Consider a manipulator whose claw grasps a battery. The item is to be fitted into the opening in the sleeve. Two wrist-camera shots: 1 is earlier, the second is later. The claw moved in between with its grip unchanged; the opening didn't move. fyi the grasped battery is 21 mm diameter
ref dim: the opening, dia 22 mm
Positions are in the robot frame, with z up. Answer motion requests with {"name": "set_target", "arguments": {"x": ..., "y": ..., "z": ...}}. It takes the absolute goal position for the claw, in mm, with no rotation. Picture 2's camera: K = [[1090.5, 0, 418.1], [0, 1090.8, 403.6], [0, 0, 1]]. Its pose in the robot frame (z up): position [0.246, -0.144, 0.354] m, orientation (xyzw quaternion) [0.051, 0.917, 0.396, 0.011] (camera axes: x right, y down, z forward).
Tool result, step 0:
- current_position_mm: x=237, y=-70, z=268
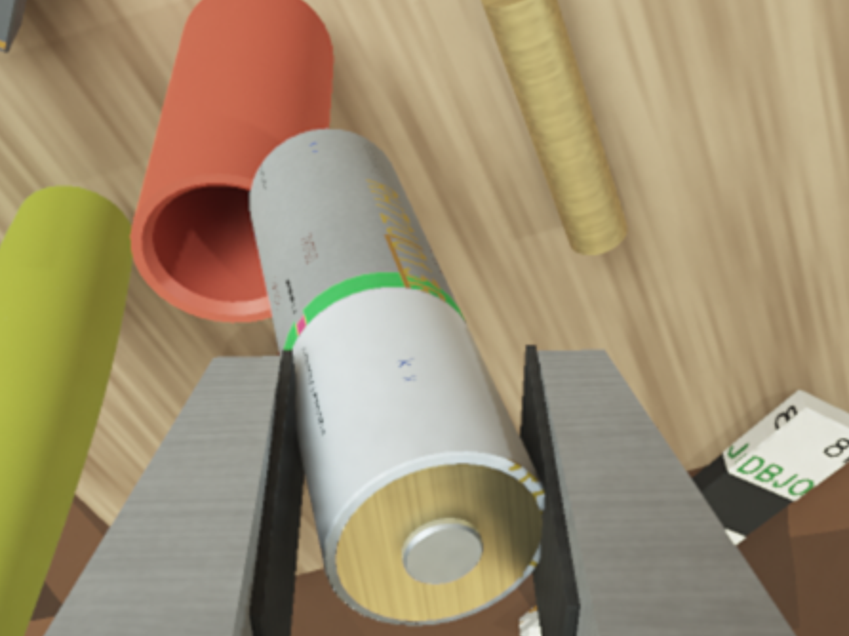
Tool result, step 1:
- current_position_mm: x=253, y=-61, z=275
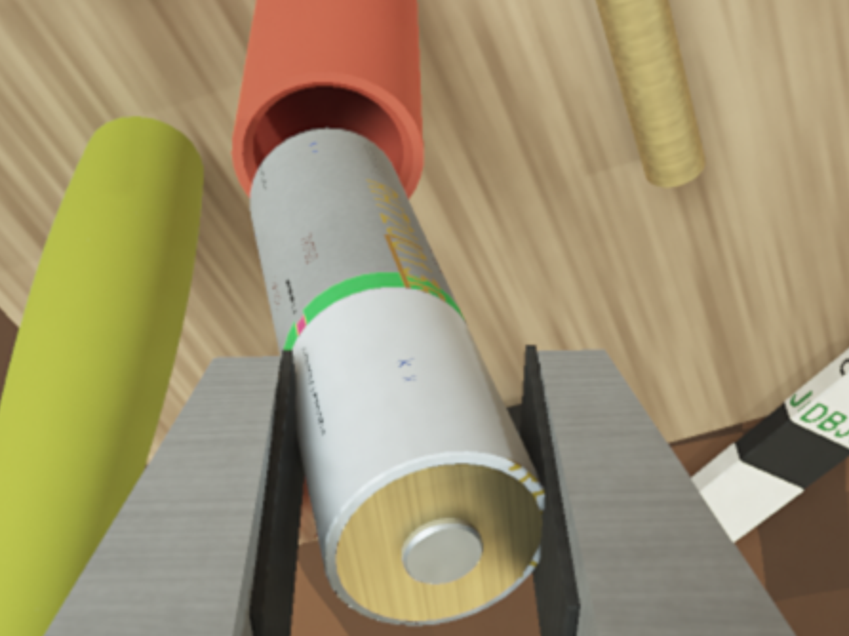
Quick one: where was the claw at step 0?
x=237, y=-70, z=268
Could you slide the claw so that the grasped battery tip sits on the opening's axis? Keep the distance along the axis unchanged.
{"name": "set_target", "arguments": {"x": 253, "y": -61, "z": 275}}
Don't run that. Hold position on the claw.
{"name": "set_target", "arguments": {"x": 253, "y": -61, "z": 275}}
